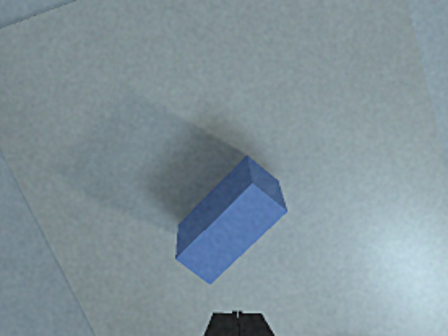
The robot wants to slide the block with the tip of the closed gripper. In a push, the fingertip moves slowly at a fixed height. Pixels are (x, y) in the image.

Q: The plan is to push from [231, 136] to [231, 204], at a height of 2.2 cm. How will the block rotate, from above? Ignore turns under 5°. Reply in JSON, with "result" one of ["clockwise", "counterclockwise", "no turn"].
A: {"result": "clockwise"}
